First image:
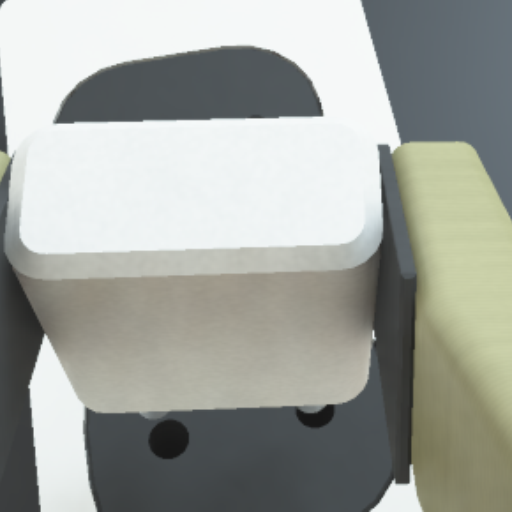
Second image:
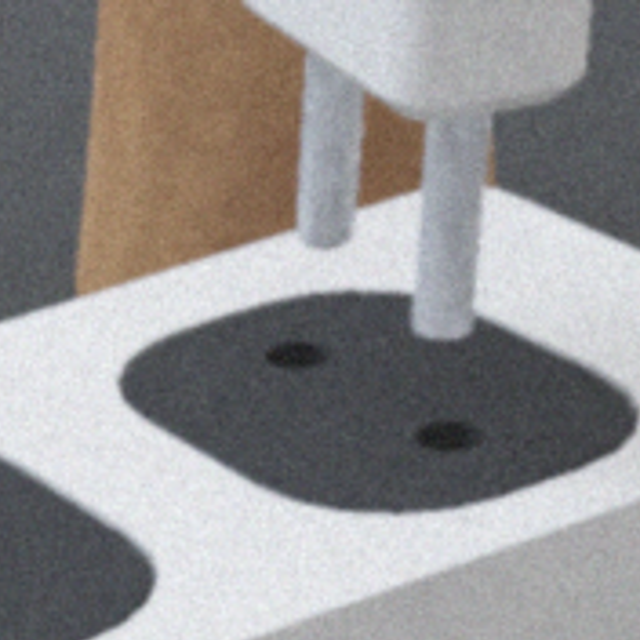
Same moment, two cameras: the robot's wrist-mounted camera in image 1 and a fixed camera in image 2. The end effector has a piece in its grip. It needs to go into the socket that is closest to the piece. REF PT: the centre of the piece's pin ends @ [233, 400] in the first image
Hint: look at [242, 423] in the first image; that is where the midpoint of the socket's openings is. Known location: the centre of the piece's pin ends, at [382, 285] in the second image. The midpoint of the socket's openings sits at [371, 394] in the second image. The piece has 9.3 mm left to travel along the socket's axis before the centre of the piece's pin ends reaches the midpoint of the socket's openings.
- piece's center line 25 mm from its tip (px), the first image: [219, 325]
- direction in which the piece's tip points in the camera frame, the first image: [-0.04, 0.52, 0.85]
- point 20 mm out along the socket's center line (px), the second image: [378, 145]
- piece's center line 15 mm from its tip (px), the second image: [395, 92]
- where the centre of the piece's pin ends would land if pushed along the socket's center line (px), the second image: [378, 398]
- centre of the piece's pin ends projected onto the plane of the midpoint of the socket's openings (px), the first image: [235, 425]
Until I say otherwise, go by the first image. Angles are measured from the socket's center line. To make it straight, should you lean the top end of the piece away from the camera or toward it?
away
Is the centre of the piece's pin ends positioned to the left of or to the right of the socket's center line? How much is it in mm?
0.9 mm left
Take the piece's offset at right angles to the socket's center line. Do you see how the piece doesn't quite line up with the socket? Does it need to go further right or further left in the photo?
It needs to go further right.
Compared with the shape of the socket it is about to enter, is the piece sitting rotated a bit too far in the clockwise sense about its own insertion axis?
Yes
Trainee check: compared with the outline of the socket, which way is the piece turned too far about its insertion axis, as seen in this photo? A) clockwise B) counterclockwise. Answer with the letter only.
A
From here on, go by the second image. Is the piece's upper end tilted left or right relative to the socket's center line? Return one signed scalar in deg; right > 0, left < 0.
2.1
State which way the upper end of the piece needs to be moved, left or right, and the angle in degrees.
Left, 2.1 degrees
